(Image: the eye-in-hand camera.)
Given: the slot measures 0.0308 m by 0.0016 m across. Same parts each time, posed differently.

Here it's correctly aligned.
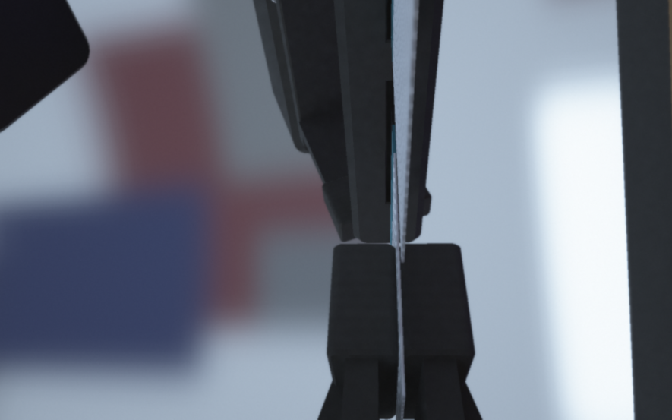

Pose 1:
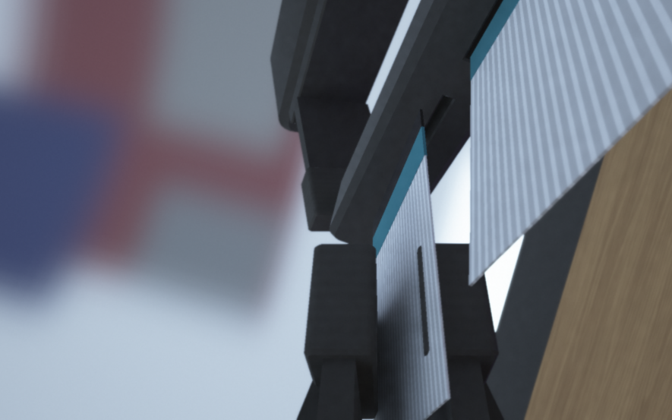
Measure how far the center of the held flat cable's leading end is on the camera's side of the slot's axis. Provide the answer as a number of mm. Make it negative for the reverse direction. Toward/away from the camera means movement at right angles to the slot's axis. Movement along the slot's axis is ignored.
+0.2
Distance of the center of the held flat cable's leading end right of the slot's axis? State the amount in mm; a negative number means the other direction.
-2.7

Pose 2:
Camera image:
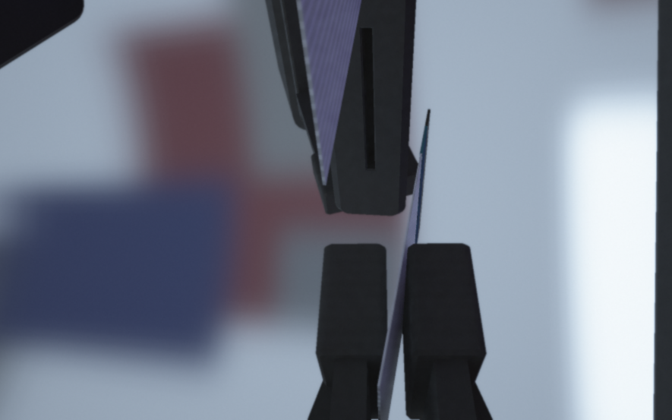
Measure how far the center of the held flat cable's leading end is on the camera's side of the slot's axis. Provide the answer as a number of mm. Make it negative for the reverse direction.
-8.3
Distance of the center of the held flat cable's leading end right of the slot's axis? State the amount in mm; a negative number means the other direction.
+10.3

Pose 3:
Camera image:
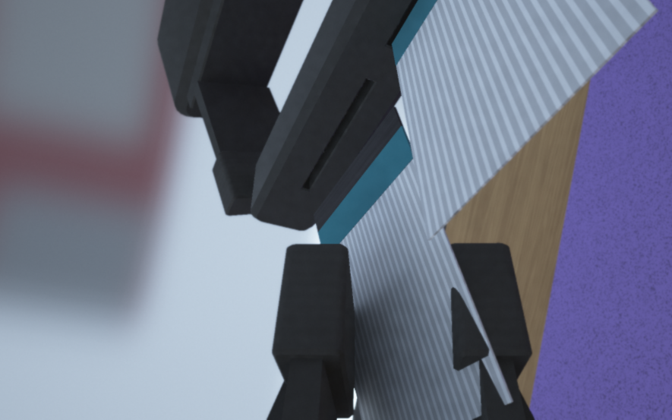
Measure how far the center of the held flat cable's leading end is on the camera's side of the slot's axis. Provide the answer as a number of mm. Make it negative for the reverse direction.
+4.8
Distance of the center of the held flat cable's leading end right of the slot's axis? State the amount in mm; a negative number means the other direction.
+2.5

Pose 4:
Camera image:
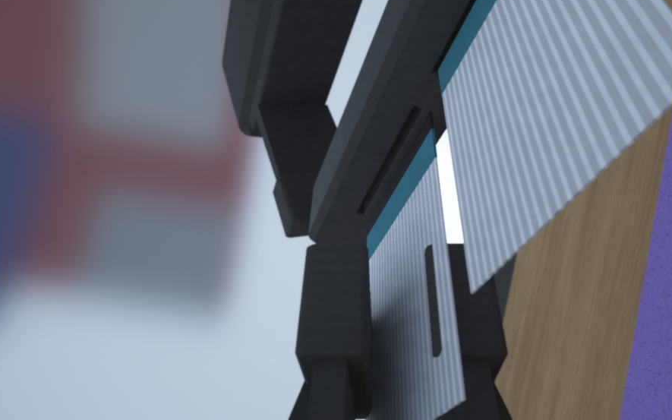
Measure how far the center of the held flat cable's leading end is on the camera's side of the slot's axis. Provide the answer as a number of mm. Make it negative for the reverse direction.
+4.4
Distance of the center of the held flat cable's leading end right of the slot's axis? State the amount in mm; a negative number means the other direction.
+1.7

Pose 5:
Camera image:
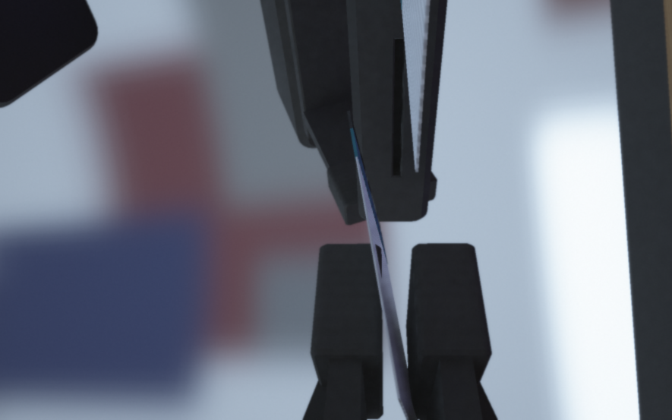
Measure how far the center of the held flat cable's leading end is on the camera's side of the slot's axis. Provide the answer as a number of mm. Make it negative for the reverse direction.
-4.6
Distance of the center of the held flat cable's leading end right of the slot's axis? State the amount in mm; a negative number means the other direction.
-6.1
